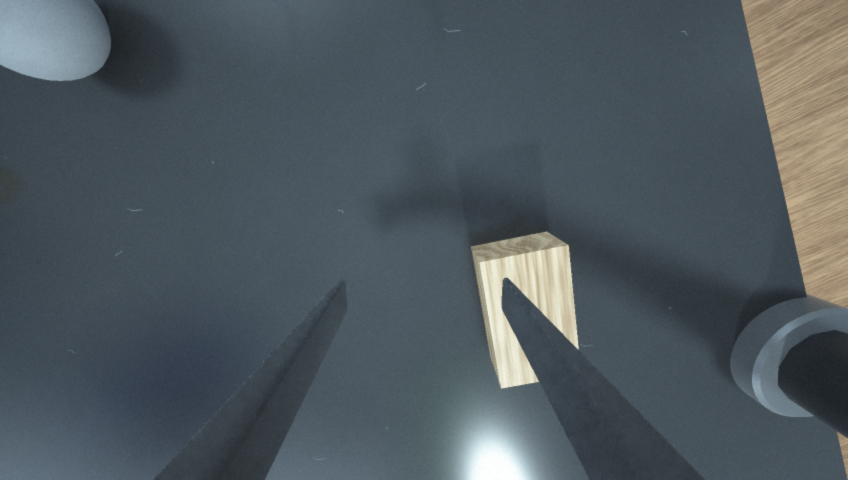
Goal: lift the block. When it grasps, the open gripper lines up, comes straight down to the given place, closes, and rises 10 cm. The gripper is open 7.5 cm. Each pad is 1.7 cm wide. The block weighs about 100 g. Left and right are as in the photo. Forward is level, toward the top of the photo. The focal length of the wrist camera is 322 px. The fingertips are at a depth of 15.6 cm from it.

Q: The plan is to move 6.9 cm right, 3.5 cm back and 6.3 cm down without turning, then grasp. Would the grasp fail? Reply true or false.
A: false

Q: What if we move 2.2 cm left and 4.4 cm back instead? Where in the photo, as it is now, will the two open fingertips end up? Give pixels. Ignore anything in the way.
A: [308, 373] and [453, 371]

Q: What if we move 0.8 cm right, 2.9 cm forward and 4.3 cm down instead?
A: [374, 218] and [501, 216]
